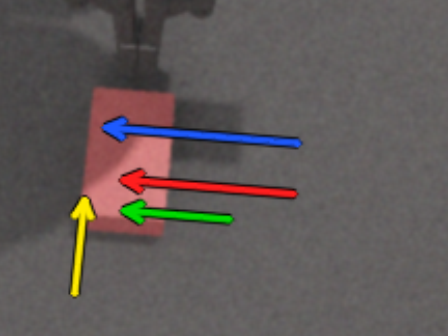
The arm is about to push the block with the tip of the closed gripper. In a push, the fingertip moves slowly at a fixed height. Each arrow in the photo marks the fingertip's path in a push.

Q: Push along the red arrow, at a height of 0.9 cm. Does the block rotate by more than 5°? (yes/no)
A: yes

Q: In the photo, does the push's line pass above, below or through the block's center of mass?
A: Below it

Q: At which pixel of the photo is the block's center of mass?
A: (128, 161)
